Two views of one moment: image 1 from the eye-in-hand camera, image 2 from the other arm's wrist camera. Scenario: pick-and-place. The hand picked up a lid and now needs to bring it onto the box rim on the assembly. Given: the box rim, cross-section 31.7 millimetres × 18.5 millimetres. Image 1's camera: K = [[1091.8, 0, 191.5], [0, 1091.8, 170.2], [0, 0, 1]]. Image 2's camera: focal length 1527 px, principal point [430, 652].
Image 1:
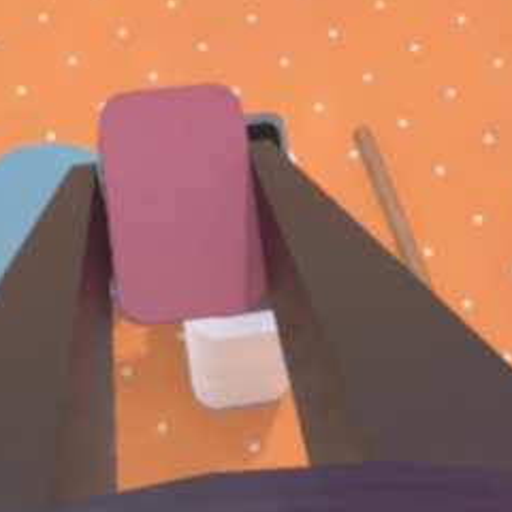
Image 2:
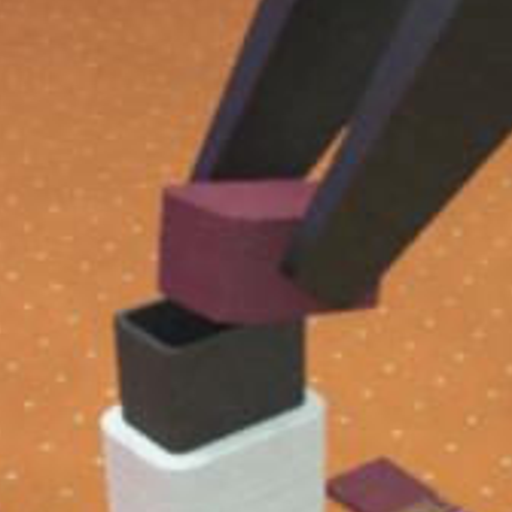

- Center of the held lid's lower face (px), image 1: [172, 214]
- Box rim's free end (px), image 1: [245, 198]
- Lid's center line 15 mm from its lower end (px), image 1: [180, 202]
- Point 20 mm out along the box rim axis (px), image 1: [248, 157]
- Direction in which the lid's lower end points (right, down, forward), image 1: [-0.10, 0.17, 0.98]
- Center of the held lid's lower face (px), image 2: [269, 297]
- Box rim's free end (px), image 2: [210, 310]
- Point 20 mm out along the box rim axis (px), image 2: [205, 203]
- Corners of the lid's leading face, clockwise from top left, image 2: [144, 287], [308, 272], [390, 307], [225, 326]
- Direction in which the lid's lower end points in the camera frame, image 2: [-0.14, 0.87, 0.47]
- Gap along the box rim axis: 6.7 mm
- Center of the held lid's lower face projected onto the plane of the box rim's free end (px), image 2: [270, 332]
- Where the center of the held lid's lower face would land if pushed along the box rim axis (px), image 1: [174, 226]
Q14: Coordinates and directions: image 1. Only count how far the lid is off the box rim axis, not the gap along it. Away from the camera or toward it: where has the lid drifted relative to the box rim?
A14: Toward it
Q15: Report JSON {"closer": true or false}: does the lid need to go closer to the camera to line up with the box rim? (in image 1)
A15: {"closer": false}
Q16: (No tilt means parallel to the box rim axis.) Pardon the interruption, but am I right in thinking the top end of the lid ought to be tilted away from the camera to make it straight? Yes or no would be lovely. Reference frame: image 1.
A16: Yes
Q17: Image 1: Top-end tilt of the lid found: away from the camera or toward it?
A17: The top end is tilted 11° toward the camera.
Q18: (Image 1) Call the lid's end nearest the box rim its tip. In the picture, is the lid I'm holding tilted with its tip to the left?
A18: Yes
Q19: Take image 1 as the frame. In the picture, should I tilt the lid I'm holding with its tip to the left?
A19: No
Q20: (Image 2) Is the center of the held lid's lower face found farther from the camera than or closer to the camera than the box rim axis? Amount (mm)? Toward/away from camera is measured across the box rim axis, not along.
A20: Closer, 8.5 mm
